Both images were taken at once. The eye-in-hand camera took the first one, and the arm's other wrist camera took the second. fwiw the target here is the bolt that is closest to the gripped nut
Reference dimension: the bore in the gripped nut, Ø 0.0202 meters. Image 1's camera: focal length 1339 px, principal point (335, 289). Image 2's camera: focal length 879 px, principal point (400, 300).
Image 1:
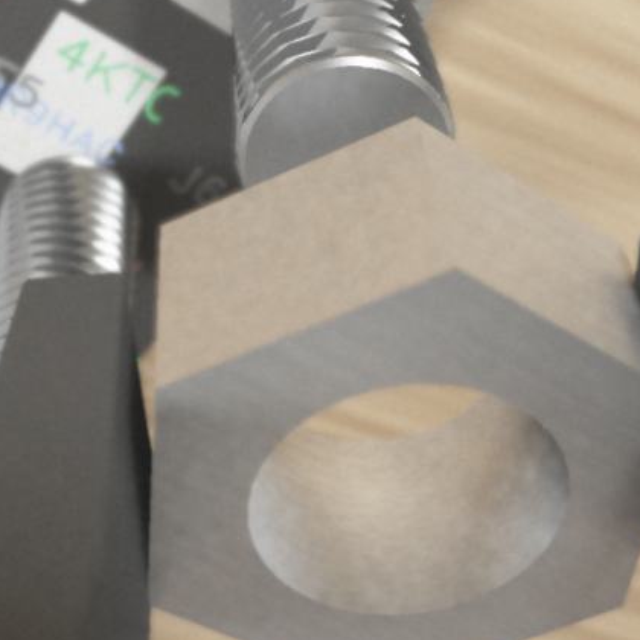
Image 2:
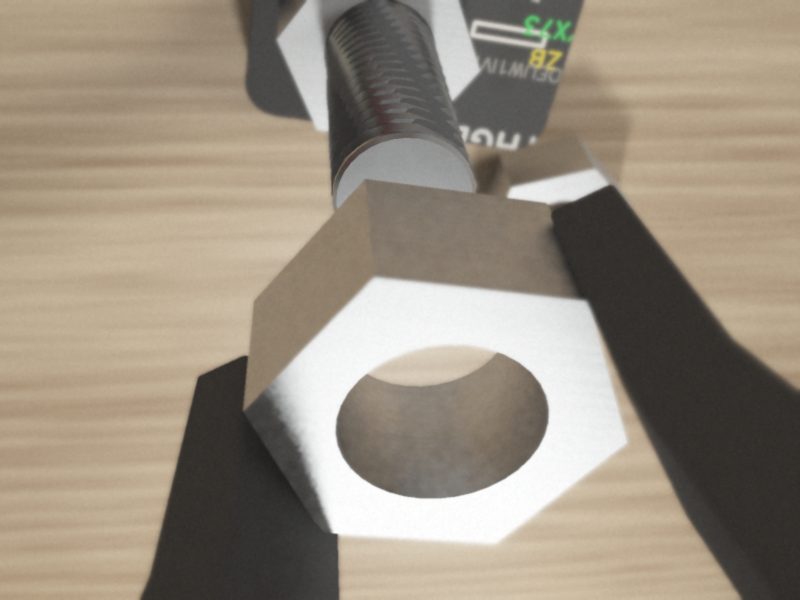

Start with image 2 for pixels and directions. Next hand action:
It's lined up and straight, so push it straight on.
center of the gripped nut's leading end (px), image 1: (379, 338)
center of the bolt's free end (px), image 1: (348, 158)
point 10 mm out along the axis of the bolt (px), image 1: (359, 221)
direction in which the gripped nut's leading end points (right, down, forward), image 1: [-0.08, -0.59, 0.80]
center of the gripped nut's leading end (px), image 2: (424, 316)
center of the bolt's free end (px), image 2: (404, 200)
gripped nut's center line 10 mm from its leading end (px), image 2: (434, 377)
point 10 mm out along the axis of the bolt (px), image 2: (411, 241)
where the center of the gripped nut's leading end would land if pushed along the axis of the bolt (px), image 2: (404, 200)
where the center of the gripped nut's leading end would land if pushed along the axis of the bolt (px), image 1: (348, 159)
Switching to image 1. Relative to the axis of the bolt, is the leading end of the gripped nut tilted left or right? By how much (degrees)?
0 degrees
